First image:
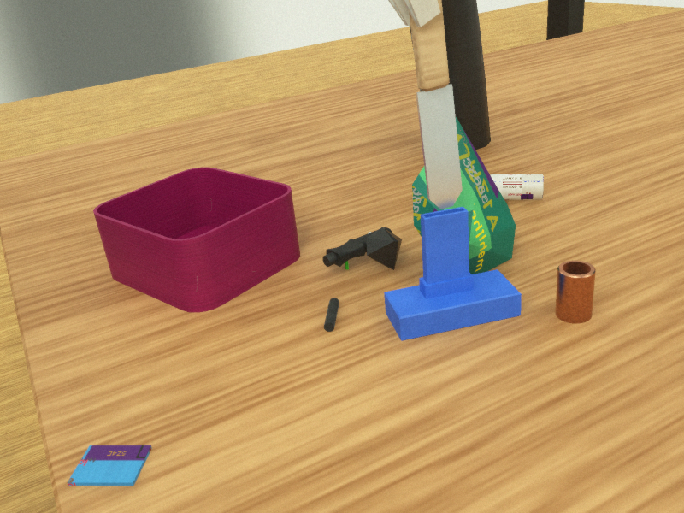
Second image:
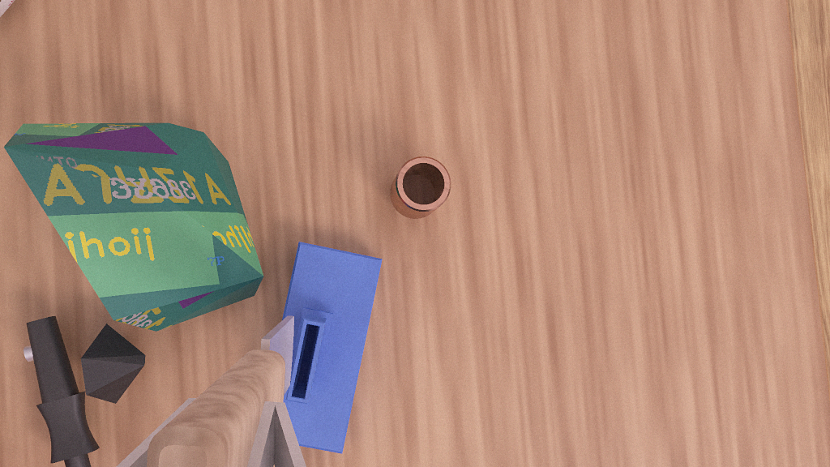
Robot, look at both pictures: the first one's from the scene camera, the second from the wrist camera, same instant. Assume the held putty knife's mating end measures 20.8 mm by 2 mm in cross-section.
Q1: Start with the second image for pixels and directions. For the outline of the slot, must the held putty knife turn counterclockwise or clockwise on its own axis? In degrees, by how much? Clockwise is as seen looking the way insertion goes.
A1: Clockwise, 8°

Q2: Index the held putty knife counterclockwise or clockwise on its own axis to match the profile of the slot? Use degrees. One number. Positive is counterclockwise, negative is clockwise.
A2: -8

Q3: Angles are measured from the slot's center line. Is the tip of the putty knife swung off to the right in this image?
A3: Yes.

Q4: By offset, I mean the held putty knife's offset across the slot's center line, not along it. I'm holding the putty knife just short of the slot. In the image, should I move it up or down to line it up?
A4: down

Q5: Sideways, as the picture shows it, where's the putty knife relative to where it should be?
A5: Too far left

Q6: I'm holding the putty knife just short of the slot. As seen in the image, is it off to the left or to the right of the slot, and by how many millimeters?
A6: To the left, 4.4 mm

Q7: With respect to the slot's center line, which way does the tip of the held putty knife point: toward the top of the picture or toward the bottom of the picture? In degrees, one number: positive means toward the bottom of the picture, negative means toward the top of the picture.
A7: -3

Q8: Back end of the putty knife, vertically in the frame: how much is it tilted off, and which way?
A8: 3°, down
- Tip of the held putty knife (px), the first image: (446, 207)
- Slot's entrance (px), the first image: (444, 212)
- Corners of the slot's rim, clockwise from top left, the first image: (423, 214), (461, 207), (464, 210), (426, 217)
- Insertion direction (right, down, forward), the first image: [0.10, 0.89, 0.45]
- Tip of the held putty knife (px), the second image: (291, 346)
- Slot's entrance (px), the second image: (305, 361)
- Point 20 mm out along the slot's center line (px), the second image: (303, 367)
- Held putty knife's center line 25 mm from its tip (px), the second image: (282, 358)
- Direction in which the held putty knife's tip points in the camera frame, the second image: [-0.05, 0.01, 1.00]
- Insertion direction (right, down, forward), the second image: [-0.10, 0.07, 0.99]
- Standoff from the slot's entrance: 0.4 mm
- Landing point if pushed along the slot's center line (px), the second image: (291, 346)
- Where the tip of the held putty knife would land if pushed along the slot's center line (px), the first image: (446, 208)
